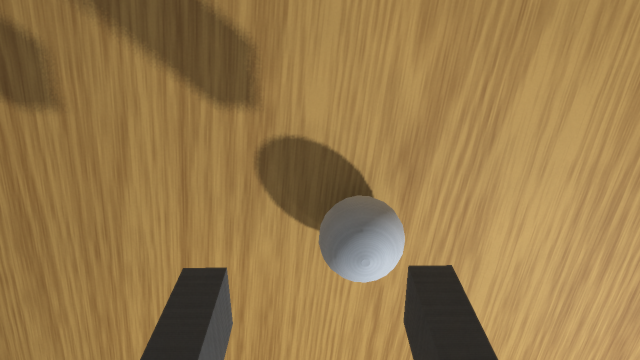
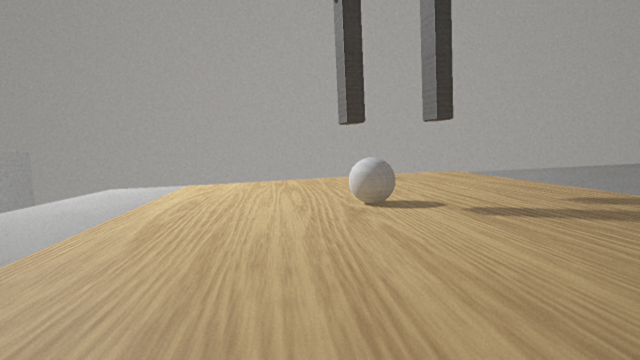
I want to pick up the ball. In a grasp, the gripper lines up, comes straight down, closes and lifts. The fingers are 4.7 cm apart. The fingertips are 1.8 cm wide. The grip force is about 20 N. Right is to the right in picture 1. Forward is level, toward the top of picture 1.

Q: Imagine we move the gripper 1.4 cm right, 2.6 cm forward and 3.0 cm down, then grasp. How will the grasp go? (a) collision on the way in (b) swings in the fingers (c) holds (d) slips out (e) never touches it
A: e

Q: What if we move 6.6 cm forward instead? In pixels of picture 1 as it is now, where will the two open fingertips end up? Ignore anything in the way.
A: [205, 39] and [429, 37]
